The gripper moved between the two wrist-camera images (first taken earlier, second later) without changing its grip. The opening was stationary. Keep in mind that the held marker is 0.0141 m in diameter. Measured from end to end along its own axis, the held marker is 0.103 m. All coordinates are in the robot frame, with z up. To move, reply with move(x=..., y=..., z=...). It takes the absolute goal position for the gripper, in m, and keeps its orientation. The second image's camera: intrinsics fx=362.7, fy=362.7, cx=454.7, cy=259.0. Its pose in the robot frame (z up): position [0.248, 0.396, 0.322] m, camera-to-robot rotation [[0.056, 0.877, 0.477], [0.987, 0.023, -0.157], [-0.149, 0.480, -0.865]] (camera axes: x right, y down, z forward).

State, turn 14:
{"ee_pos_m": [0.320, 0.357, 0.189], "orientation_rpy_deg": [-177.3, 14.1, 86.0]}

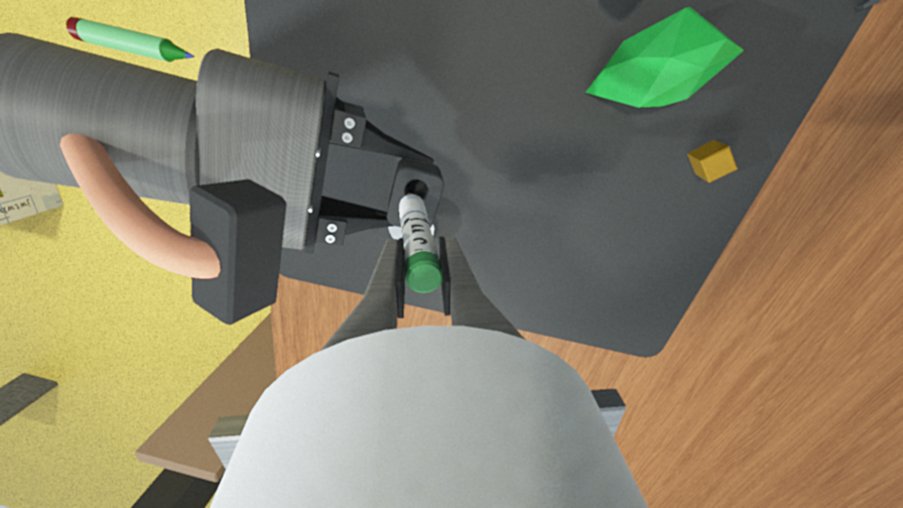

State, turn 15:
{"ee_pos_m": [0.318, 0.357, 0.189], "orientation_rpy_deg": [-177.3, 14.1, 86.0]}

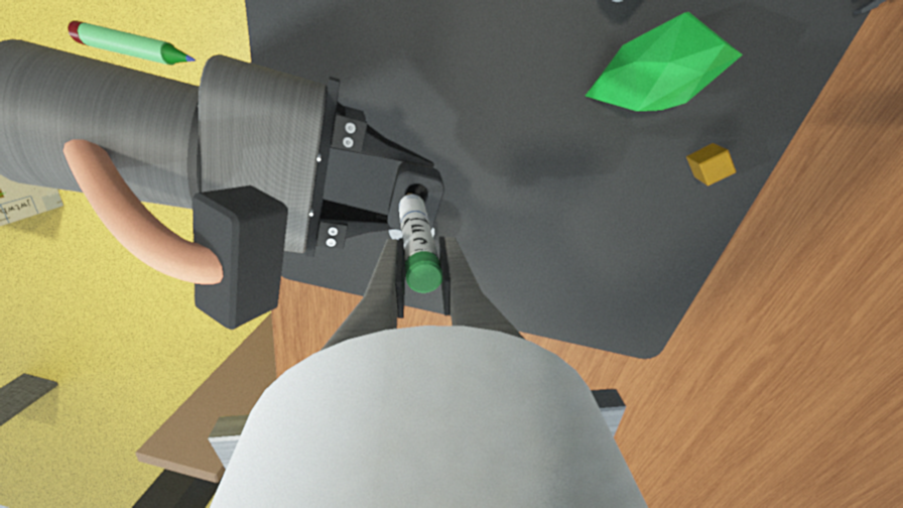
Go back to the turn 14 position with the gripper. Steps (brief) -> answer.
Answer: Now at [0.318, 0.357, 0.189]
Move by [0.002, 0.000, 0.000]
x: 0.318 + 0.002 = 0.320
y: 0.357 + 0.000 = 0.357
z: 0.189 + 0.000 = 0.189
So: move(x=0.320, y=0.357, z=0.189)

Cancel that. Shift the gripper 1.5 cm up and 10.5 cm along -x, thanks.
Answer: move(x=0.213, y=0.357, z=0.204)

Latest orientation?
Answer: [-177.3, 14.1, 86.0]
